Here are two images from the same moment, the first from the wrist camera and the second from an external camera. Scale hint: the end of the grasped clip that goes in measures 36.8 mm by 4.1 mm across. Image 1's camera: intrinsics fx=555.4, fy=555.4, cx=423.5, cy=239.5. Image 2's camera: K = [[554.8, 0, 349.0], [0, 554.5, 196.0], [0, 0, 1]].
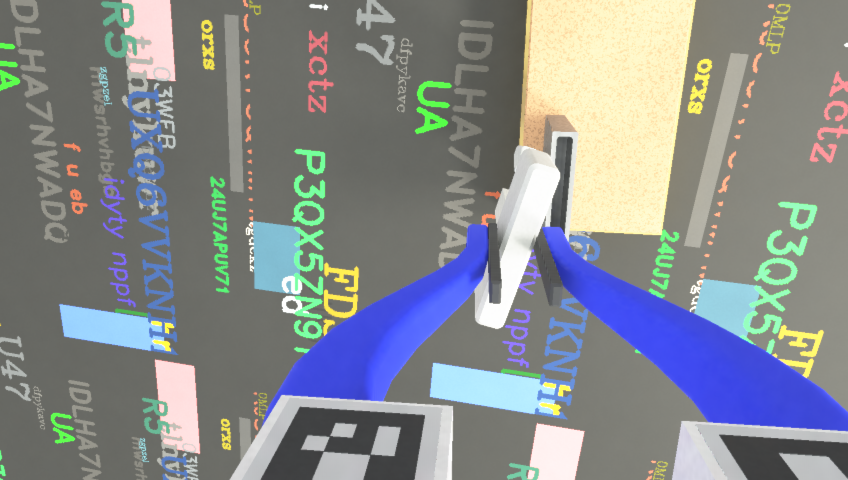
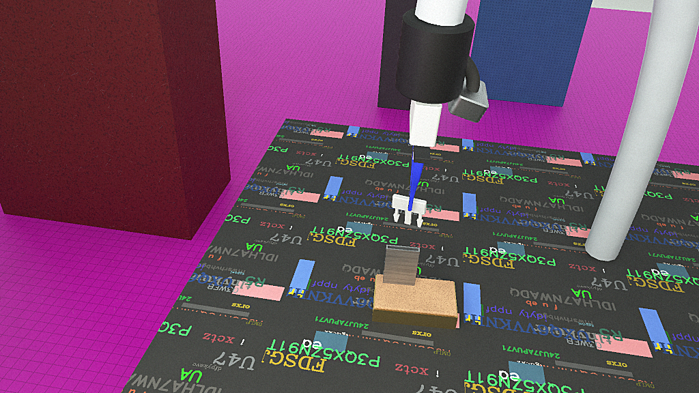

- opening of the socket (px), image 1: (560, 194)
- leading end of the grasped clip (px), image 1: (505, 201)
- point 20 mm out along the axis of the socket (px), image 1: (564, 210)
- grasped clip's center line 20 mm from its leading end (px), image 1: (509, 224)
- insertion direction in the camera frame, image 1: [0.17, -0.31, 0.94]
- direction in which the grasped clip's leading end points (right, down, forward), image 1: [0.08, -0.36, 0.93]
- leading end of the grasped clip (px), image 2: (407, 223)
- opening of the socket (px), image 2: (403, 248)
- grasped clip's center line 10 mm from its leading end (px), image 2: (408, 217)
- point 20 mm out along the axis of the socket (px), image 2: (404, 235)
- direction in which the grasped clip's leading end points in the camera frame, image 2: [0.01, 0.78, 0.62]
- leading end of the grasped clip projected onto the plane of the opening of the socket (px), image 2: (405, 239)
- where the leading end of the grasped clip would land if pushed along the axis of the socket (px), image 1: (507, 182)
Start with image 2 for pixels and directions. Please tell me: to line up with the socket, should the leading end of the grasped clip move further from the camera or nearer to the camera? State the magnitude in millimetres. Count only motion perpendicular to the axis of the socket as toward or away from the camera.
nearer, 17.6 mm
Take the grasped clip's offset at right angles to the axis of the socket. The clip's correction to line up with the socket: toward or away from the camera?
Toward
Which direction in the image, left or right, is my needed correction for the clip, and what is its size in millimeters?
Left, 2.0 mm
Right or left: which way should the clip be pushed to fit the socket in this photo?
It should be pushed to the left.
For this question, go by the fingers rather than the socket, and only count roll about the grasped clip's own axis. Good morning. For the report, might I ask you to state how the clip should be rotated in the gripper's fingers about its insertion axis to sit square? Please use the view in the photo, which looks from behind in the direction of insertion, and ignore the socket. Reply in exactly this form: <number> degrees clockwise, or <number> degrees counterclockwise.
16 degrees counterclockwise
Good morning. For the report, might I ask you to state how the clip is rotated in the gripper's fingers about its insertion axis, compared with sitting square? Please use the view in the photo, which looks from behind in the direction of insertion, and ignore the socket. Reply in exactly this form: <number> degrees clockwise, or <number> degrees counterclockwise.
16 degrees clockwise
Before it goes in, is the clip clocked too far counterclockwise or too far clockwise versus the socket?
clockwise
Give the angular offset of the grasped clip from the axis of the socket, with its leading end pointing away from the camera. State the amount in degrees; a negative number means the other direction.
5
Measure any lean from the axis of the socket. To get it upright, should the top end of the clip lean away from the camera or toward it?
away
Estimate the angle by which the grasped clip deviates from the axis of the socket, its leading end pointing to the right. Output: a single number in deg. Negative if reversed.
3
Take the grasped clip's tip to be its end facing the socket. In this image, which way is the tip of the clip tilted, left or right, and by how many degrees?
Right, 3 degrees
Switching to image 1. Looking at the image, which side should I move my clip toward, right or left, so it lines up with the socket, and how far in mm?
Right, 17.4 mm
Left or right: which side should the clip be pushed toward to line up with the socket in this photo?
right
